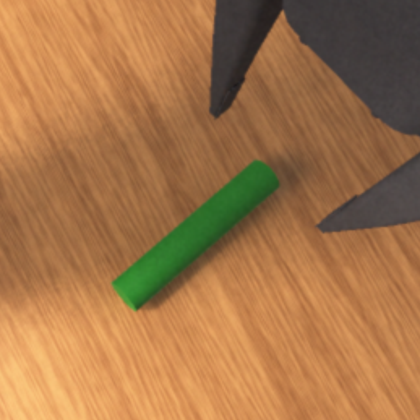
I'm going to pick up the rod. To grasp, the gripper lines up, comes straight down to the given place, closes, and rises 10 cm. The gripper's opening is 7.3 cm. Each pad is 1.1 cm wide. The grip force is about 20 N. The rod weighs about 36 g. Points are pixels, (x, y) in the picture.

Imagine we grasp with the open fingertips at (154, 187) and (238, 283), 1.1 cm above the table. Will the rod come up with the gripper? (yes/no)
yes
